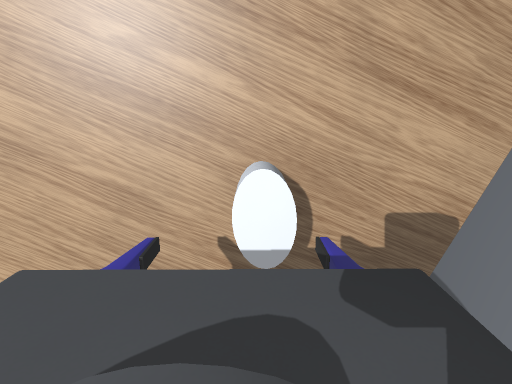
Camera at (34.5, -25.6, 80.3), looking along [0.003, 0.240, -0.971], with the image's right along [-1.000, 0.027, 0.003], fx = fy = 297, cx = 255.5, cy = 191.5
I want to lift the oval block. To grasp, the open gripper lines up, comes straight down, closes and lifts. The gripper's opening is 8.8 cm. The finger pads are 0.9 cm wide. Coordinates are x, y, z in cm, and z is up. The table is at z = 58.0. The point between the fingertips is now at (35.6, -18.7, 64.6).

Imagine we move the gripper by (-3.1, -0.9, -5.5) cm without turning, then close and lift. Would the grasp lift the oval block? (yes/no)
yes
